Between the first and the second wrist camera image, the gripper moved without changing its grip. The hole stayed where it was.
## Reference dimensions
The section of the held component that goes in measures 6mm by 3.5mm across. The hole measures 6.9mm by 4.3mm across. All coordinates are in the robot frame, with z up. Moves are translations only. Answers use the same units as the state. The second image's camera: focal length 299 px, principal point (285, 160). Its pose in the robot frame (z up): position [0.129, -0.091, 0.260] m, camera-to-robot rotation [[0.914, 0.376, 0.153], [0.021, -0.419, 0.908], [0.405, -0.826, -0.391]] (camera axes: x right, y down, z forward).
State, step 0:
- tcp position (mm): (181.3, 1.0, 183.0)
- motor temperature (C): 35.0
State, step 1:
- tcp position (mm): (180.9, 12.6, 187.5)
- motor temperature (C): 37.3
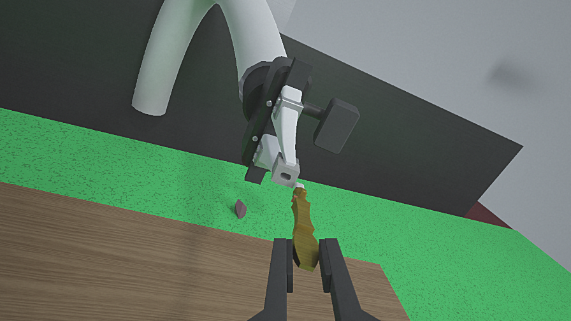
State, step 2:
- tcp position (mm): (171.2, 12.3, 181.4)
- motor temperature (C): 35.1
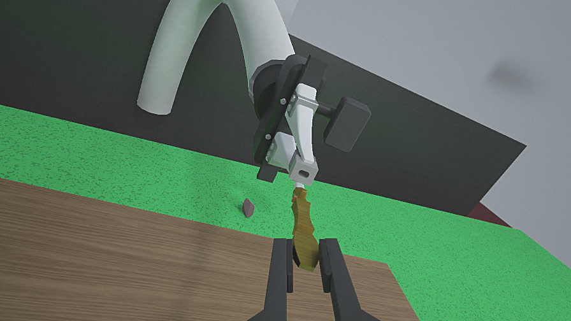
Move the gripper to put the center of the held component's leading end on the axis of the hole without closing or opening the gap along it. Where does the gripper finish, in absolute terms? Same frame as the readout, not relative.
(170.7, 12.7, 189.4)
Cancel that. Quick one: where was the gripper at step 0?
(181.3, 1.0, 183.0)
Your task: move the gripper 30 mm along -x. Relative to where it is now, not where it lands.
(-30.0, 0.0, 0.0)
